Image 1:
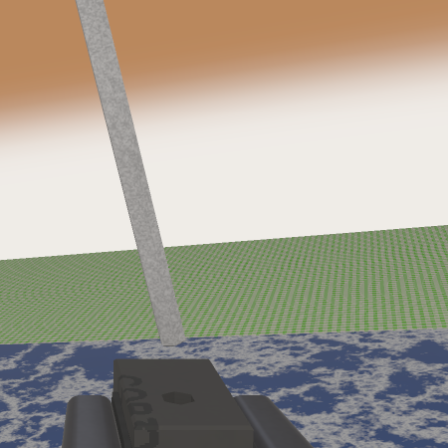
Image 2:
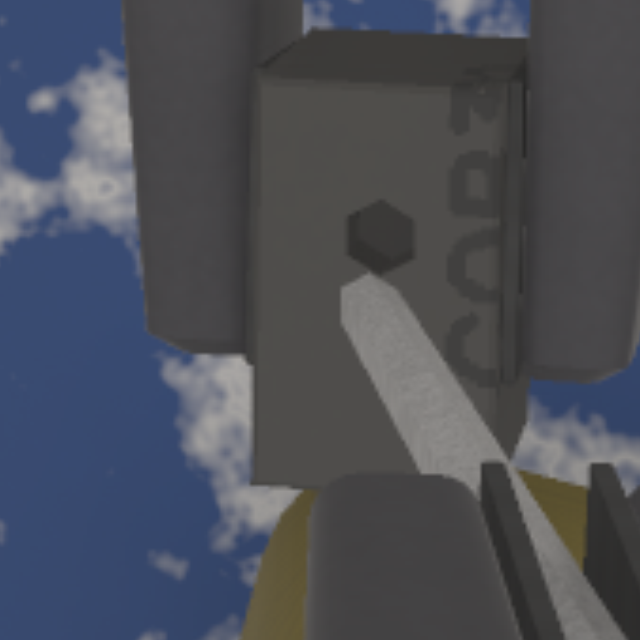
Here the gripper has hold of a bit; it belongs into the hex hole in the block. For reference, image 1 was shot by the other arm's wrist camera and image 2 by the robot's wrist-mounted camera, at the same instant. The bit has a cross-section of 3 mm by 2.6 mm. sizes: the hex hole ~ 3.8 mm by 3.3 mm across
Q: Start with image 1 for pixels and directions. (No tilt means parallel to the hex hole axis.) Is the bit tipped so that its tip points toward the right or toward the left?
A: Its tip points toward the right.

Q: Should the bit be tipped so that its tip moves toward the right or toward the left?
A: Its tip should move toward the left.

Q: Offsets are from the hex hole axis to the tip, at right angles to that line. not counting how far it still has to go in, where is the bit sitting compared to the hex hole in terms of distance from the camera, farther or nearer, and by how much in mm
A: farther, 1.8 mm

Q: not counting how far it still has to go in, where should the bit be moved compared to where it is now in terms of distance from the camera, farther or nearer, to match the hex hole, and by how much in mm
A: nearer, 1.8 mm

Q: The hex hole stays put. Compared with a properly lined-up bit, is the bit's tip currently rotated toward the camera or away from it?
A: The tip is rotated 7° away from the camera.

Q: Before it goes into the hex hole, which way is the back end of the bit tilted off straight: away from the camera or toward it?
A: The back end is tilted 7° toward the camera.

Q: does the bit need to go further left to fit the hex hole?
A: no

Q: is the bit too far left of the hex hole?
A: yes
